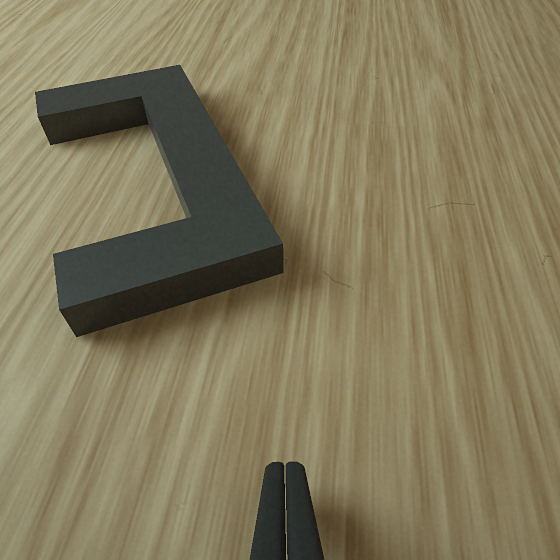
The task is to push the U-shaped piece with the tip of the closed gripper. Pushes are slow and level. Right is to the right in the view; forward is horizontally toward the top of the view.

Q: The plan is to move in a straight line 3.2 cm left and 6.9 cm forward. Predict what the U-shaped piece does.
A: It slides along with almost no turn.

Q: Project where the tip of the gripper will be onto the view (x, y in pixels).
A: (183, 250)
